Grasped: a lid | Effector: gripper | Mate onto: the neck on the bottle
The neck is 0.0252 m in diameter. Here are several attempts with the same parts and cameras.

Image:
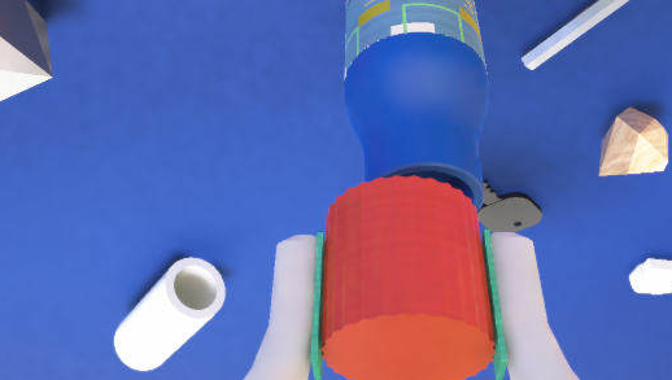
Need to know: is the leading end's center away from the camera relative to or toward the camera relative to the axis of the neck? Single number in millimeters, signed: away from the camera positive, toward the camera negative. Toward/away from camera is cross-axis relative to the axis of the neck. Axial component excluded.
-5.0
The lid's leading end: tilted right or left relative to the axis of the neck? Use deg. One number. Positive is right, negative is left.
0
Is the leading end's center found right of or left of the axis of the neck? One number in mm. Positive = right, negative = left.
-4.9

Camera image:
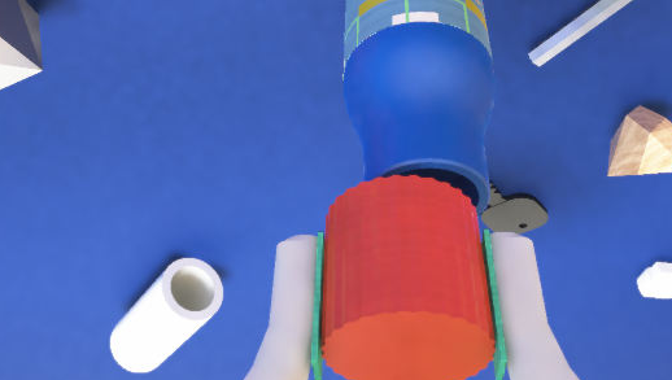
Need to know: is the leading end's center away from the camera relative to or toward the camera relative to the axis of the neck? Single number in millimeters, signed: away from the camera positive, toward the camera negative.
2.5
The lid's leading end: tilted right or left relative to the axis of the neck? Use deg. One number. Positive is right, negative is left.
-1
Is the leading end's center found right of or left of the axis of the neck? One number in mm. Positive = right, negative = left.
-5.3

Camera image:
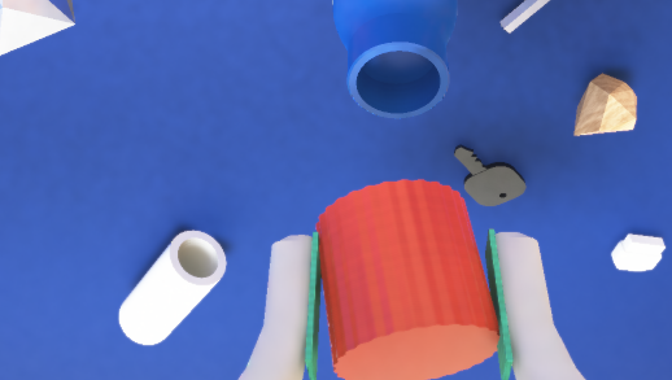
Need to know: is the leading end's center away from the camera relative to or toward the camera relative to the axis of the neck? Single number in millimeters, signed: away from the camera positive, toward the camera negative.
-3.0
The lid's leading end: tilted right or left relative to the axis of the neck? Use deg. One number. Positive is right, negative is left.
-9
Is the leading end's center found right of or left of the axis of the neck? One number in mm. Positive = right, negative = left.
-2.7

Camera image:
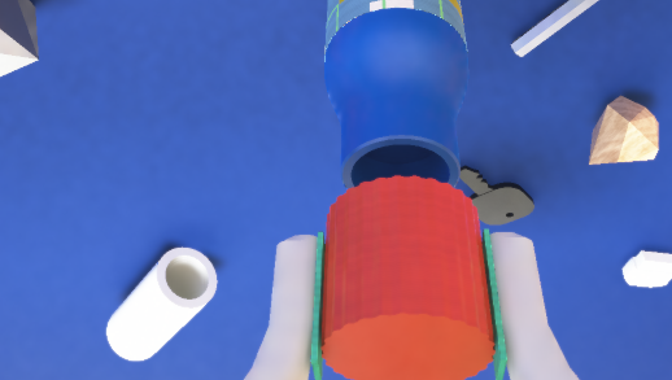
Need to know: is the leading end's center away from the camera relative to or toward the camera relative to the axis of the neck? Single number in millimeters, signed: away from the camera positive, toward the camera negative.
0.0
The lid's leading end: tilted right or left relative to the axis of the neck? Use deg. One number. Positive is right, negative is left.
0
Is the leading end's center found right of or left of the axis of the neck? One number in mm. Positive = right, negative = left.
0.0

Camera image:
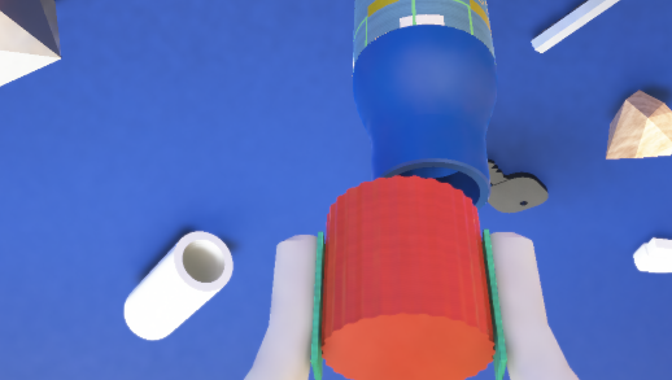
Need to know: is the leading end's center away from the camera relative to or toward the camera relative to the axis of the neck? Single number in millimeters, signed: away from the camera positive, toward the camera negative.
-5.3
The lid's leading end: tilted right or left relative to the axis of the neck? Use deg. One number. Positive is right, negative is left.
-1
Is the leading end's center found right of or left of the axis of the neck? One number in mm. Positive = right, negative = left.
-6.1

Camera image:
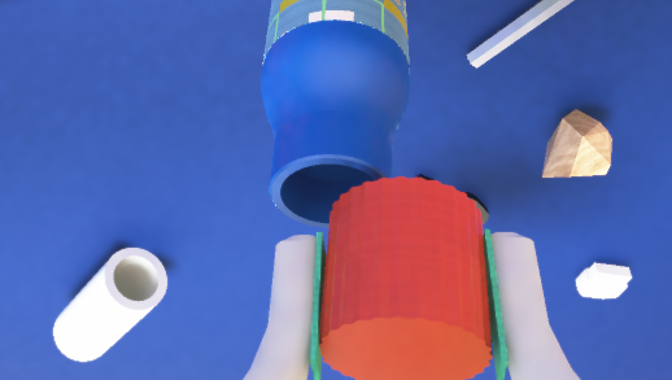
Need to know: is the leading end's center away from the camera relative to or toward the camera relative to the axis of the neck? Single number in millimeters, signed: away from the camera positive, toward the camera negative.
1.7
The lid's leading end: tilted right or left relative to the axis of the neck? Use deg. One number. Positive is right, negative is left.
2
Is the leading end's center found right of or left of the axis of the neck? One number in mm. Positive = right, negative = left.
14.8
